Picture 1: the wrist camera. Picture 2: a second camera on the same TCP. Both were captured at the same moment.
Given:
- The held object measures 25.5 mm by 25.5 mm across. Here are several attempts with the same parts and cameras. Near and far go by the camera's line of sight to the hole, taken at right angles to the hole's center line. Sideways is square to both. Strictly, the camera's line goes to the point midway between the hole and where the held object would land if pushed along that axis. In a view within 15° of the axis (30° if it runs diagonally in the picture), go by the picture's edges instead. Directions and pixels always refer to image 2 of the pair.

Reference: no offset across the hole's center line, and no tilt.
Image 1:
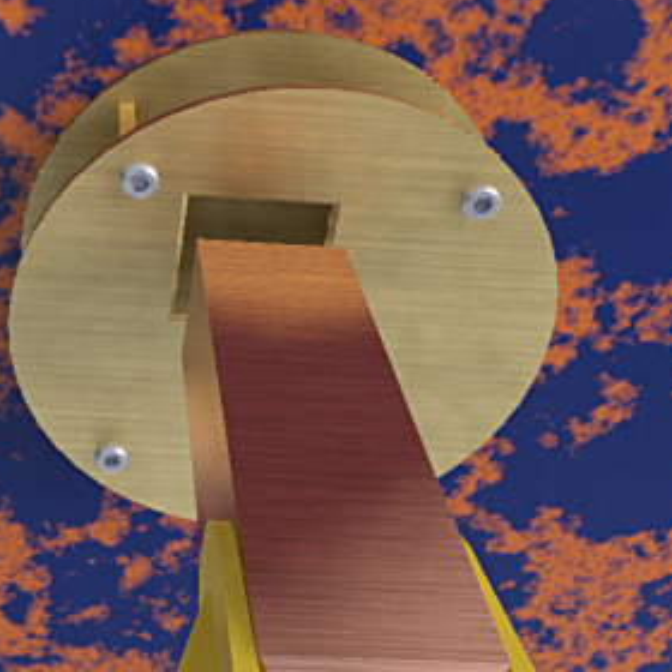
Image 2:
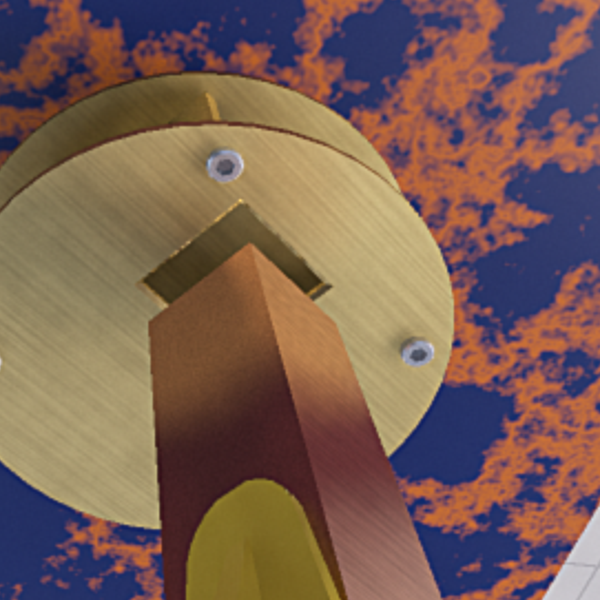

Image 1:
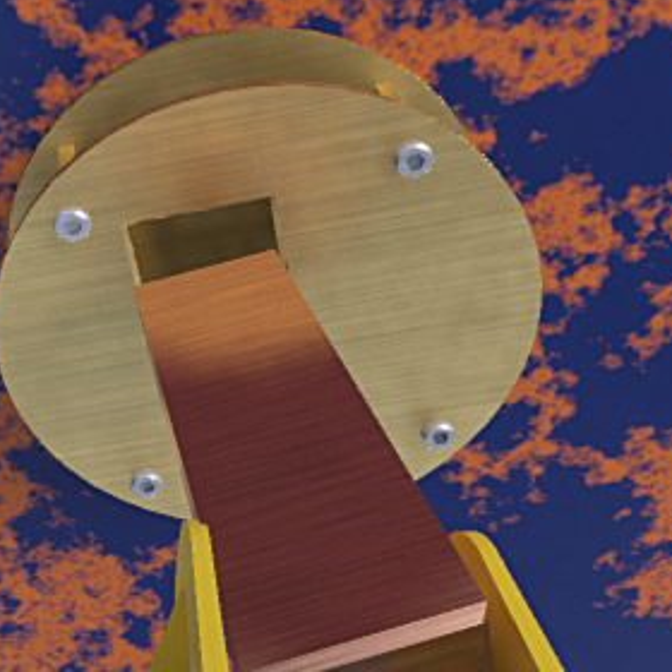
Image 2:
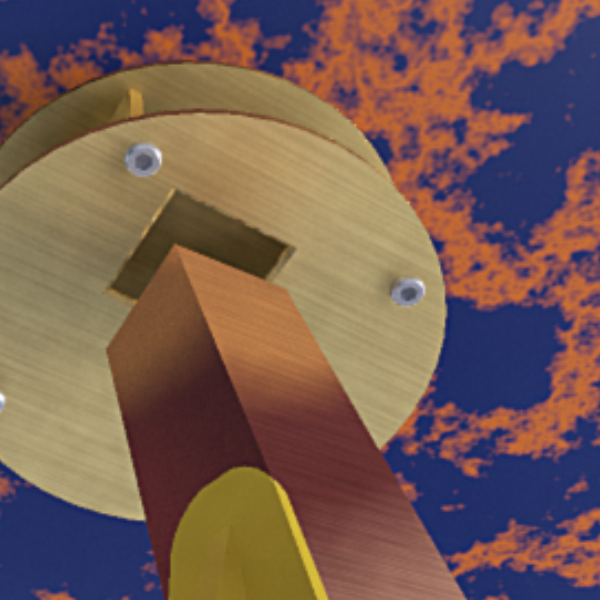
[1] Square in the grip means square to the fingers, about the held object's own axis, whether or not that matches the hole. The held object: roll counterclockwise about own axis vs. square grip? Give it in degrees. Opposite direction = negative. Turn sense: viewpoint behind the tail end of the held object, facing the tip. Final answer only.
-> 17

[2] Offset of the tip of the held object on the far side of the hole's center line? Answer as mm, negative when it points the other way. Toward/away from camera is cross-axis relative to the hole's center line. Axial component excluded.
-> 1

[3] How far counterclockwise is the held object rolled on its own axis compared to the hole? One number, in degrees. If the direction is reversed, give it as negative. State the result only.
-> -1
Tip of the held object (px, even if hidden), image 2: [194, 315]
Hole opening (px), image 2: [198, 271]
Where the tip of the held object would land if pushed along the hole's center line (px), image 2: [189, 278]

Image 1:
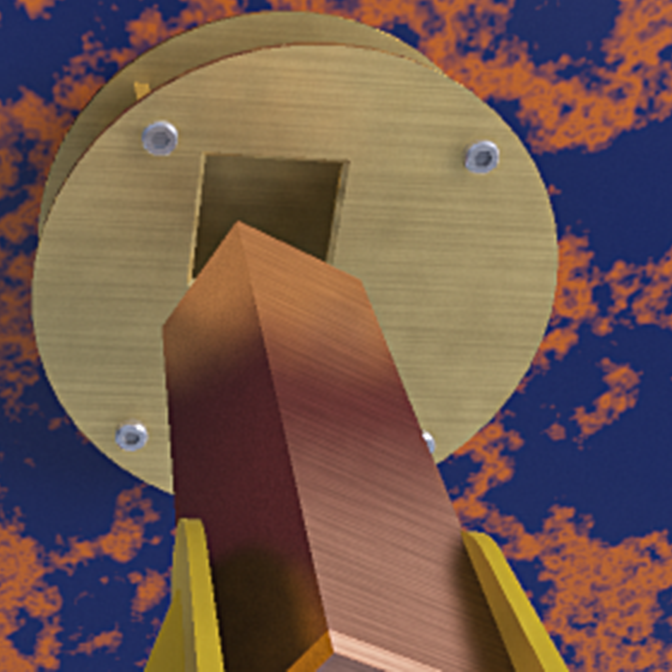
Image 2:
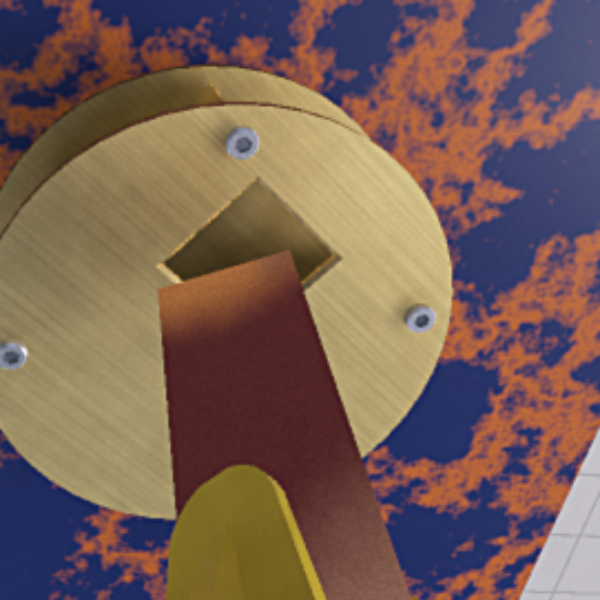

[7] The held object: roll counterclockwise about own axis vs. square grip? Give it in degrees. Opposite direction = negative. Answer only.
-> -24

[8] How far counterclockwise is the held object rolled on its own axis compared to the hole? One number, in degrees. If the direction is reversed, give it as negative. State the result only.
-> -24
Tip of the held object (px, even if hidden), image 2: [240, 318]
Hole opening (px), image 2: [250, 262]
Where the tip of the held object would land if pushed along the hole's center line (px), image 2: [219, 267]

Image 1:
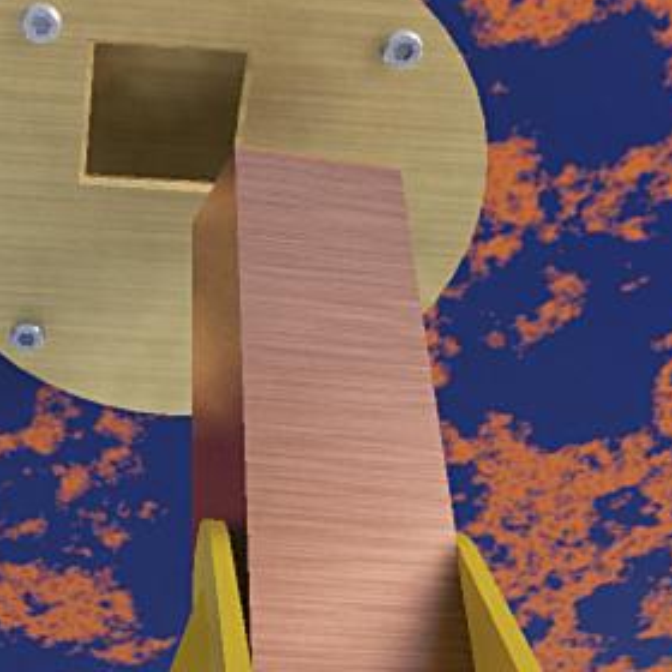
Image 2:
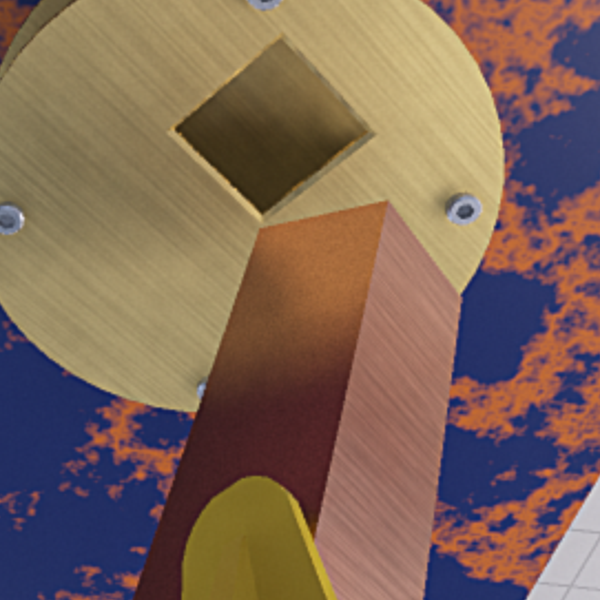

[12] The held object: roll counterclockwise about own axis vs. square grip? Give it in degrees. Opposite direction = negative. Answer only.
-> -6

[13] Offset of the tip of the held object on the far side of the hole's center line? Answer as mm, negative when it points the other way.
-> 18

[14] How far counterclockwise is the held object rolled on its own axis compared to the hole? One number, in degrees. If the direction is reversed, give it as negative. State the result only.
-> -6
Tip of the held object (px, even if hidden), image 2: [359, 256]
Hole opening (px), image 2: [271, 133]
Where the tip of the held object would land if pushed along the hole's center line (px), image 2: [330, 195]

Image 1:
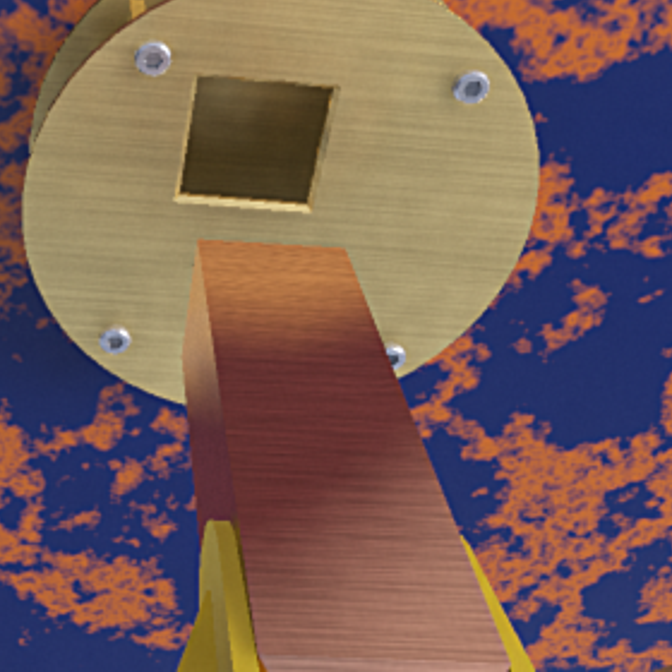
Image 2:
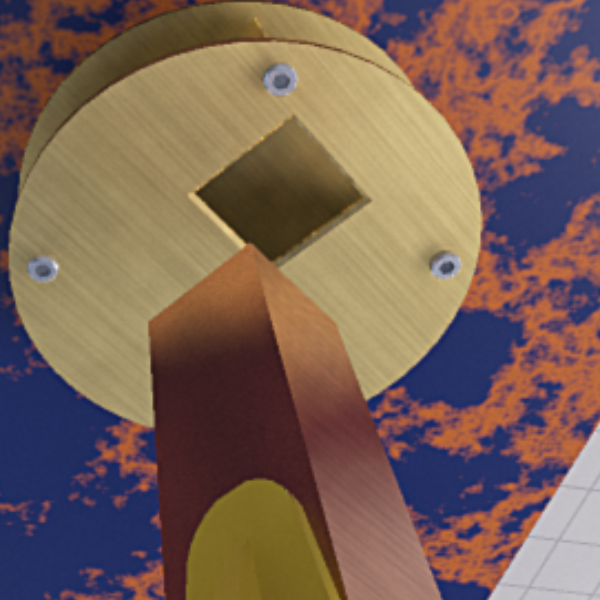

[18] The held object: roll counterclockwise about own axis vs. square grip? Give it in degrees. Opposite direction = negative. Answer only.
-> 0

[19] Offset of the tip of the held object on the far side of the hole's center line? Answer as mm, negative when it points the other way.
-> 5

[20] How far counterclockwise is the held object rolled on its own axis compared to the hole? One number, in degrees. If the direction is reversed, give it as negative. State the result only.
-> 2
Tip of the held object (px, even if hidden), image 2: [241, 318]
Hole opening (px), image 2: [280, 198]
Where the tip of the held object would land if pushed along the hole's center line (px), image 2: [221, 236]

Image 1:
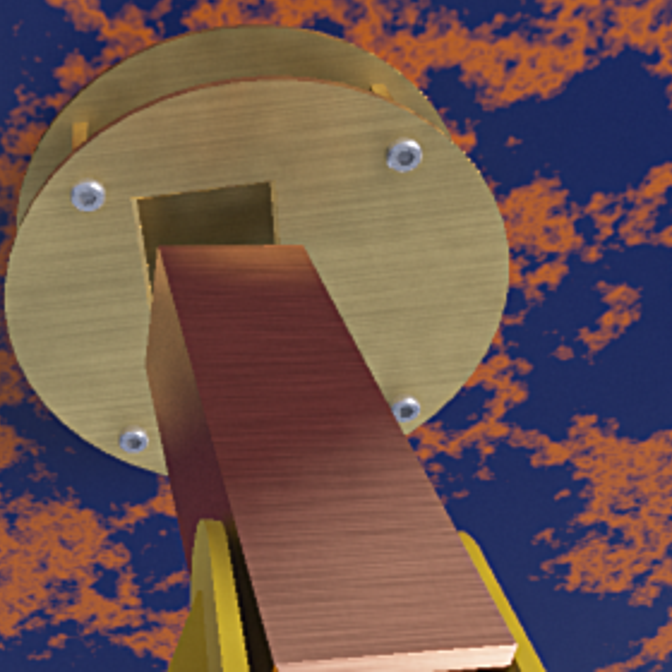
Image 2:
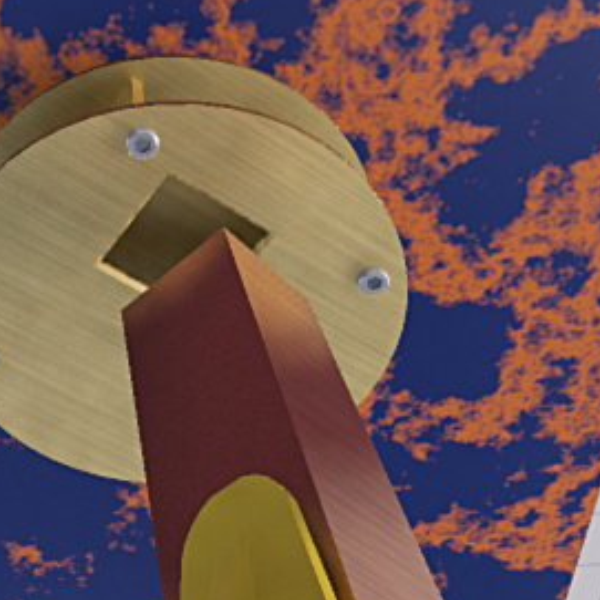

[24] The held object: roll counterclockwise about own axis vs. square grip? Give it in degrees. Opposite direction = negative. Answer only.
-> 0

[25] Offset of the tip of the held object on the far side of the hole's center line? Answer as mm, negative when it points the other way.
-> -5

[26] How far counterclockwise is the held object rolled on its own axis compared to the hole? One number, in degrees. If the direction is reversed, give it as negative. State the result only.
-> -13
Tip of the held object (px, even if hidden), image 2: [214, 301]
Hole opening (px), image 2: [184, 250]
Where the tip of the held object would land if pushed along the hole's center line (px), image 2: [203, 228]
